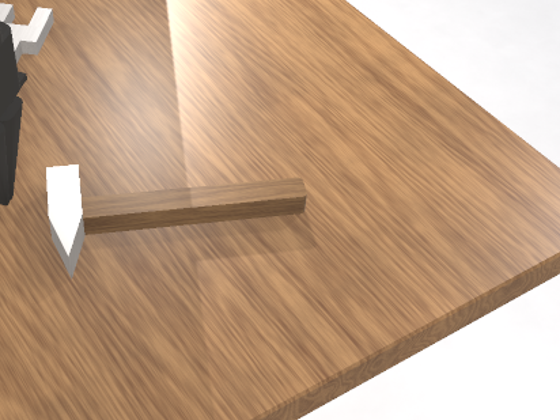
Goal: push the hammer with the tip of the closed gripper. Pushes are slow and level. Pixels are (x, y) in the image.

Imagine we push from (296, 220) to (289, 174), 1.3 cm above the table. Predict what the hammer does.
It slides, and turns counterclockwise by about 15° (seen from above).
